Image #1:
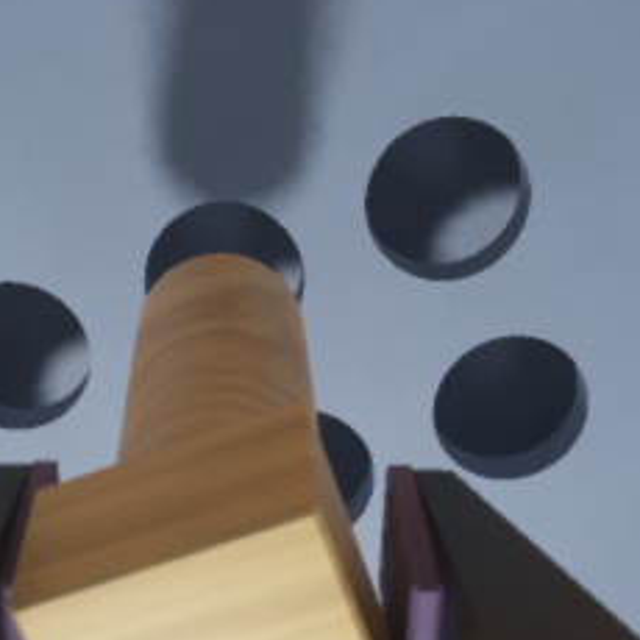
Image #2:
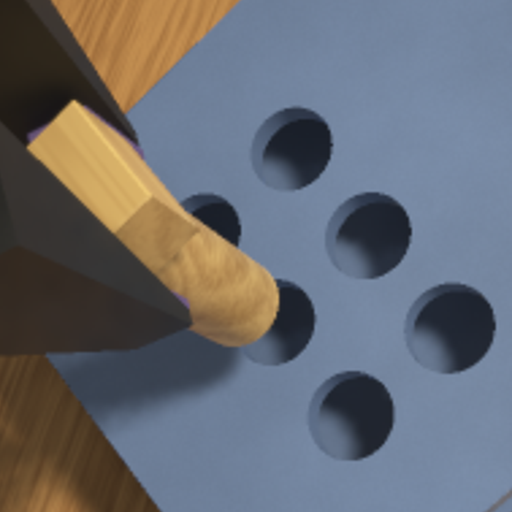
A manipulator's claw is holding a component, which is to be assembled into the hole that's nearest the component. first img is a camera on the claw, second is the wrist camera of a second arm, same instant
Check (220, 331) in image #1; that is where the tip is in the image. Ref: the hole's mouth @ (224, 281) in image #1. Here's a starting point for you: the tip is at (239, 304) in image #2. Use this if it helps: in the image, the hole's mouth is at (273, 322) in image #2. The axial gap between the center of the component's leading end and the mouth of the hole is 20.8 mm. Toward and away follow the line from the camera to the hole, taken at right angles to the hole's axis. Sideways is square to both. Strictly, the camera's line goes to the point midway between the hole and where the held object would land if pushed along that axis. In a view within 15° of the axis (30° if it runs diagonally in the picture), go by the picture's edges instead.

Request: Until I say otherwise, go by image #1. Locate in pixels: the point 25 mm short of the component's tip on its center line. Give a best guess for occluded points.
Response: (220, 413)

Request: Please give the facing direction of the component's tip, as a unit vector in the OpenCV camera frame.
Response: [0.02, -0.47, 0.88]

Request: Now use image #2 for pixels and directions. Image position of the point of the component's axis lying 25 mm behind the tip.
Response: (193, 276)

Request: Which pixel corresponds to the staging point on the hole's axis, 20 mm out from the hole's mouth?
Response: (242, 303)

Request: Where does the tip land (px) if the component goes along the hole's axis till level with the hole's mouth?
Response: (272, 324)

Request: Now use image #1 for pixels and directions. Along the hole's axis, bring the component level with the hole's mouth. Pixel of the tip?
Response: (221, 277)

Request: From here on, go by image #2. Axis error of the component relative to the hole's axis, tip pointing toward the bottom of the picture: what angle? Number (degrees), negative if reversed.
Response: 0

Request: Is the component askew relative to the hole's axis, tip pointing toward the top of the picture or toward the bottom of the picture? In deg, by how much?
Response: 0°
